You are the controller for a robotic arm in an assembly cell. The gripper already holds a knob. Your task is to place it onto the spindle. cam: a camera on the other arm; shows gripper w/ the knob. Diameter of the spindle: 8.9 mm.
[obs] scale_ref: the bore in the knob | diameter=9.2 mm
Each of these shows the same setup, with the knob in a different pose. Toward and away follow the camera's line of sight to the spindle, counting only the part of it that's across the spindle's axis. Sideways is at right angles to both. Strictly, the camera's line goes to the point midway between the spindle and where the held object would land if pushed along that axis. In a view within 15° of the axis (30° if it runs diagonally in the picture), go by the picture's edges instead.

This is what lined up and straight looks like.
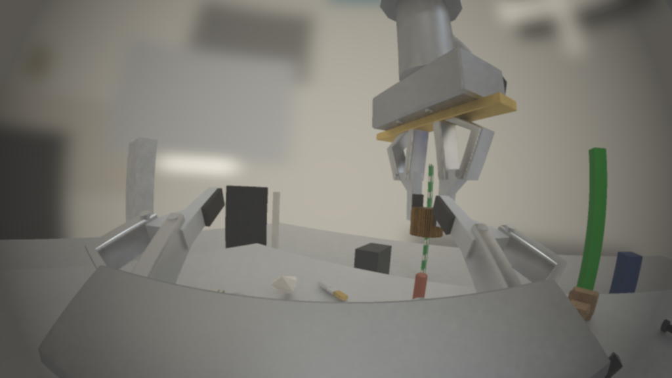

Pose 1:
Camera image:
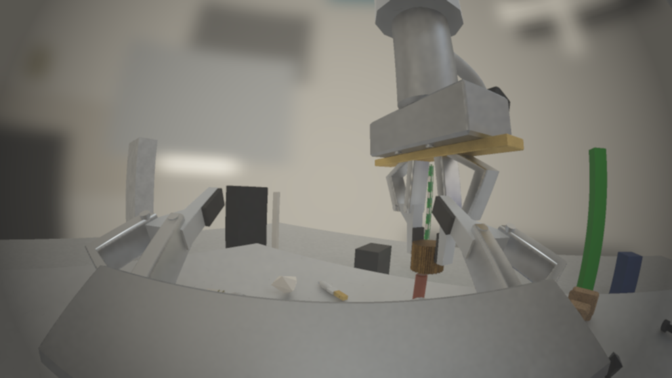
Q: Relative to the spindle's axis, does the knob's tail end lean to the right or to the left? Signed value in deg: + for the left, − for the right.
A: 2

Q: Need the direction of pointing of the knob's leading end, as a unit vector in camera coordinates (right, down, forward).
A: [-0.02, 1.00, 0.00]

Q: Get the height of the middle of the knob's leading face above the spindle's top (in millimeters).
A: 5.3 mm

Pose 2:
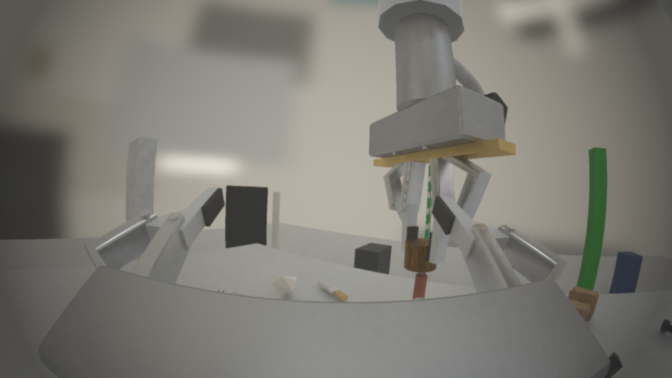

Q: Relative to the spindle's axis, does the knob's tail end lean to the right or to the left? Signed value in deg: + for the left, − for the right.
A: 2

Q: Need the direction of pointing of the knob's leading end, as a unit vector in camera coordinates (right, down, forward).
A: [0.00, 1.00, 0.04]

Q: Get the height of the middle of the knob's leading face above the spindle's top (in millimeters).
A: 4.8 mm

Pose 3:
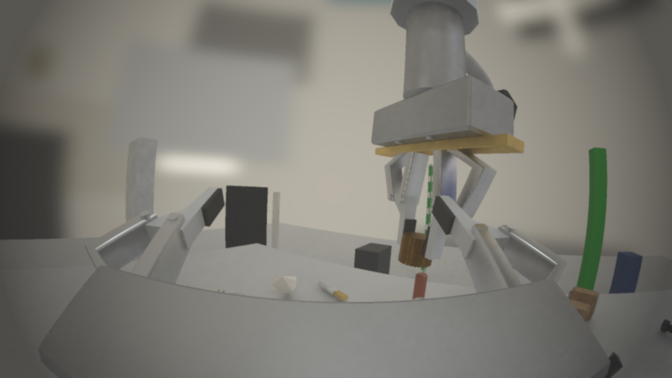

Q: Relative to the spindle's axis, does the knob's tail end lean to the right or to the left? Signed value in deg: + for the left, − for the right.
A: -5

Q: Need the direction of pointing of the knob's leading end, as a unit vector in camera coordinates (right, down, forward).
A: [-0.12, 0.99, 0.05]

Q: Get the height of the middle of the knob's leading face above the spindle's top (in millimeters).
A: 9.8 mm

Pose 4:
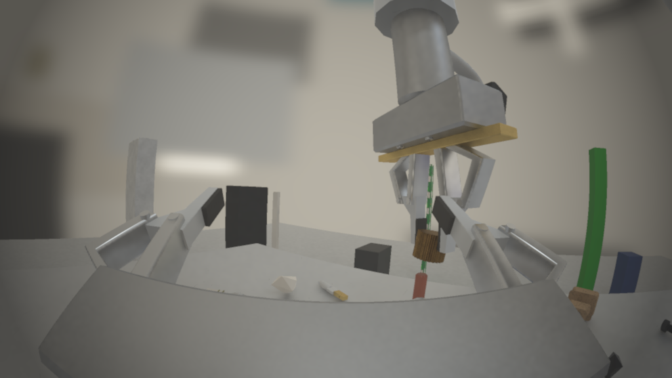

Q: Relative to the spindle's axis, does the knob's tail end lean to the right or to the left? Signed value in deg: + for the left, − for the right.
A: -8

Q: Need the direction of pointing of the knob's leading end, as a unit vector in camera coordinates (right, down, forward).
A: [-0.18, 0.98, 0.04]

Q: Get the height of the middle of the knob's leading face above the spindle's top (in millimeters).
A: 11.4 mm

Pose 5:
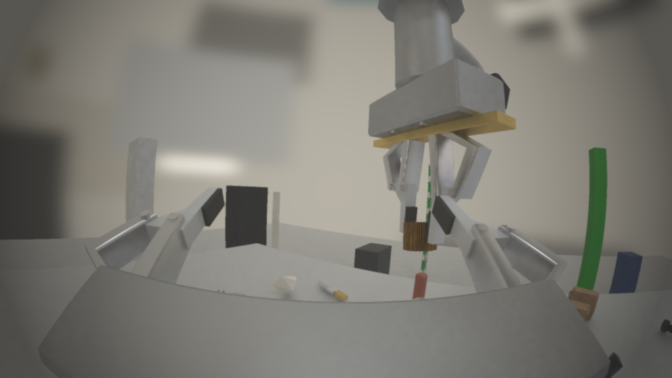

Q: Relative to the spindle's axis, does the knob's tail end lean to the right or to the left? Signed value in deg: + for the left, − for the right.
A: 4

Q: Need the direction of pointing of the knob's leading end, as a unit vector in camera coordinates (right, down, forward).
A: [-0.01, 0.99, -0.11]

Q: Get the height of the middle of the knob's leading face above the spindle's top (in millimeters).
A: 19.0 mm
